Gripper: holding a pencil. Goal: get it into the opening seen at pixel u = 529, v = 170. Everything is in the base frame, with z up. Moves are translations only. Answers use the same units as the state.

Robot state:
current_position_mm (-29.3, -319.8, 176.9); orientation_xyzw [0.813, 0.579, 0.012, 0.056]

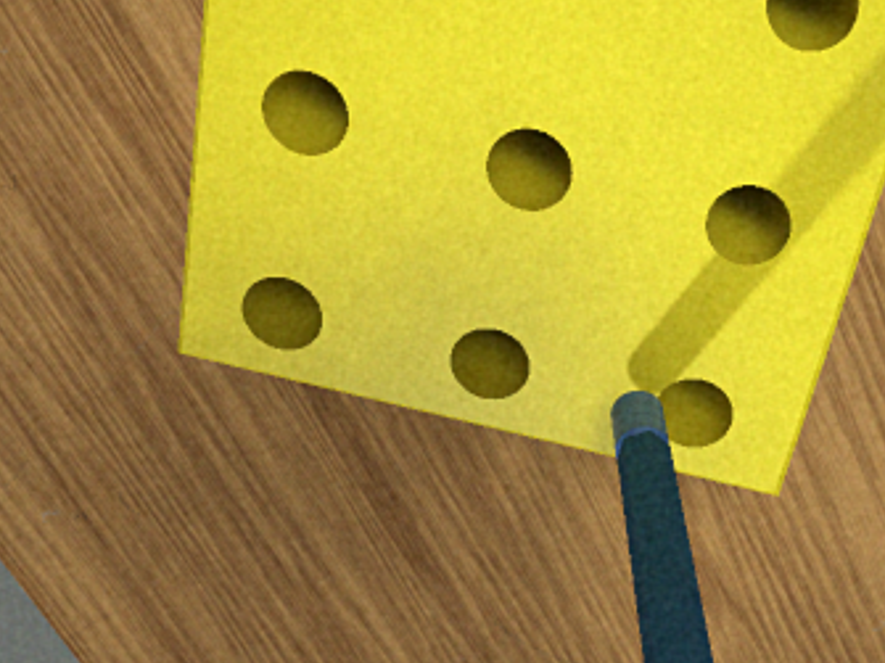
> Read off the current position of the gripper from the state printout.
(-29.3, -319.8, 176.9)
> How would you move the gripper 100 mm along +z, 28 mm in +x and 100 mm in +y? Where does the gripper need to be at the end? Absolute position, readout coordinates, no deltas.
(-1.3, -219.8, 276.9)
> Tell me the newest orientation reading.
[0.813, 0.579, 0.012, 0.056]
